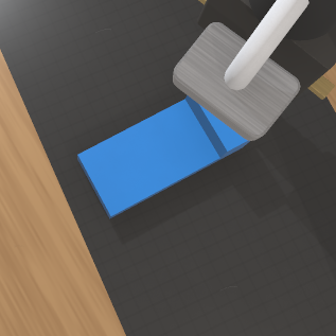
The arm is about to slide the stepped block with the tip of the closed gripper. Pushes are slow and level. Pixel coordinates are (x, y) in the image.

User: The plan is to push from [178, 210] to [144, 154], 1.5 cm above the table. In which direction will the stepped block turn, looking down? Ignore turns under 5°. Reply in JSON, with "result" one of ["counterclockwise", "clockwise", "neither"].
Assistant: {"result": "clockwise"}
